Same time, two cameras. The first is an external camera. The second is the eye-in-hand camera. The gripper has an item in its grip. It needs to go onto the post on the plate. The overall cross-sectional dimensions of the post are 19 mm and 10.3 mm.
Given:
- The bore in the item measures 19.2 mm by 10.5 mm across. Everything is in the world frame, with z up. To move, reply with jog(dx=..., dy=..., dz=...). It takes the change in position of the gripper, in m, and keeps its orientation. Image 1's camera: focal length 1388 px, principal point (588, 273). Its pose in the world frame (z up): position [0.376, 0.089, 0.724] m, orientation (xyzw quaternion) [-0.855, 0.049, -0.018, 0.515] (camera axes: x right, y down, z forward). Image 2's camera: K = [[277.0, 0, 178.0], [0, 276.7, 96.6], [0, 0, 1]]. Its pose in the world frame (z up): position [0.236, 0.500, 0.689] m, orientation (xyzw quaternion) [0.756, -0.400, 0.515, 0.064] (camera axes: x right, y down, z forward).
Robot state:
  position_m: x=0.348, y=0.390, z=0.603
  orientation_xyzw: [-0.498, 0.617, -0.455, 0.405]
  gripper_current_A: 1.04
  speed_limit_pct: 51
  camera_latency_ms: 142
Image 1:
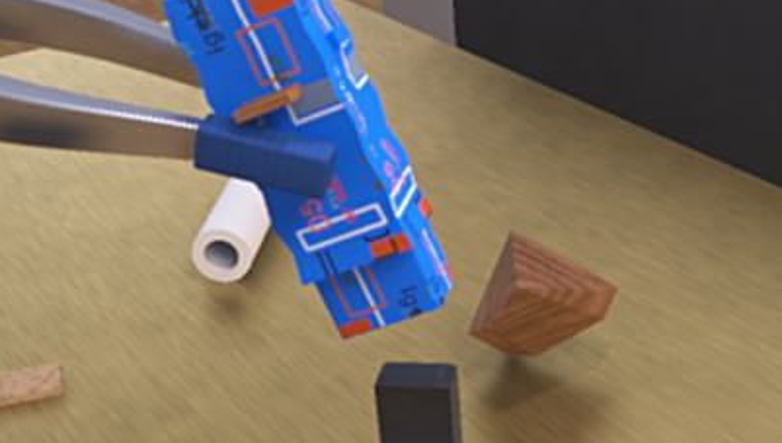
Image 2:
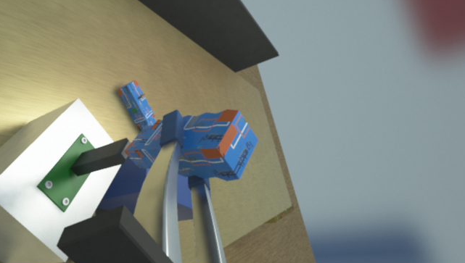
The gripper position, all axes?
x=0.348, y=0.390, z=0.603
